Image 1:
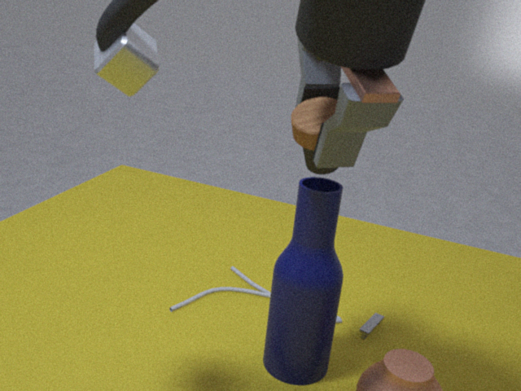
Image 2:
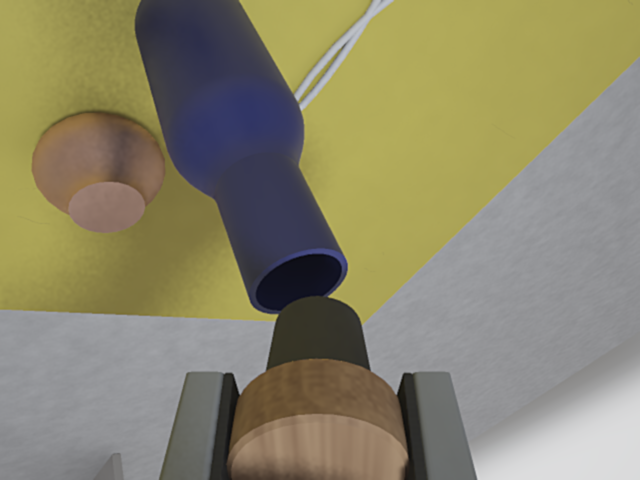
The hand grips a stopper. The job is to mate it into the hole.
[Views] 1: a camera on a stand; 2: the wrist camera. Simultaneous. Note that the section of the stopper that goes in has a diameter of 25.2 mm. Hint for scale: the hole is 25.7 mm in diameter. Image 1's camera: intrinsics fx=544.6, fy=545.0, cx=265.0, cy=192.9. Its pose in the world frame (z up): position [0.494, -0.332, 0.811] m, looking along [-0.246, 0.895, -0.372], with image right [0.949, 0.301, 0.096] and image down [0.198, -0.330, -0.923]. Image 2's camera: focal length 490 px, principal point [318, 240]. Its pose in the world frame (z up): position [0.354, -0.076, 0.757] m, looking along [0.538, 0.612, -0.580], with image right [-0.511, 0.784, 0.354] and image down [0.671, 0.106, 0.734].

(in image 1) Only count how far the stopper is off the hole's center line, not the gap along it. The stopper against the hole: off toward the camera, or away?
toward the camera
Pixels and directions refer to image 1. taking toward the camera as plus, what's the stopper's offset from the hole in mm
+0.9 mm
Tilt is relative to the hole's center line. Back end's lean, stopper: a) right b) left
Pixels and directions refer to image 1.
b
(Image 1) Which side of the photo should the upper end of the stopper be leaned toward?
The right.
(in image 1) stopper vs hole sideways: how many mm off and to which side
0.8 mm, left
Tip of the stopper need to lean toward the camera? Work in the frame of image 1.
Yes
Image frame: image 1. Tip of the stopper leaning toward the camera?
No
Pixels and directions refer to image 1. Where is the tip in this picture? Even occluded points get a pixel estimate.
[323, 162]
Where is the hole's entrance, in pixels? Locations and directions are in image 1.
[321, 184]
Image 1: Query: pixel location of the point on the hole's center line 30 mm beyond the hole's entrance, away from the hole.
[327, 141]
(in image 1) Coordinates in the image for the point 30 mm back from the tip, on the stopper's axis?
[320, 126]
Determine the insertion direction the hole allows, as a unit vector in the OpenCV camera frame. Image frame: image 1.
[-0.10, 0.92, 0.37]
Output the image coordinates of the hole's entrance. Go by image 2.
[299, 283]
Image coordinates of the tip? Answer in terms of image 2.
[318, 329]
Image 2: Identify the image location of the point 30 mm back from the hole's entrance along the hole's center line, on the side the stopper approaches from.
[340, 379]
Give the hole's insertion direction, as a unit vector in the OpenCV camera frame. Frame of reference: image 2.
[-0.35, -0.73, 0.58]
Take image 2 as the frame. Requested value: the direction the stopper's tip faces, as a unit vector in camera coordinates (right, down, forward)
[0.00, -0.55, 0.83]
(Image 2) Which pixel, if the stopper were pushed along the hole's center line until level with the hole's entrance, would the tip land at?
[298, 282]
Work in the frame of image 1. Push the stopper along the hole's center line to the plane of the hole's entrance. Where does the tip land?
[319, 185]
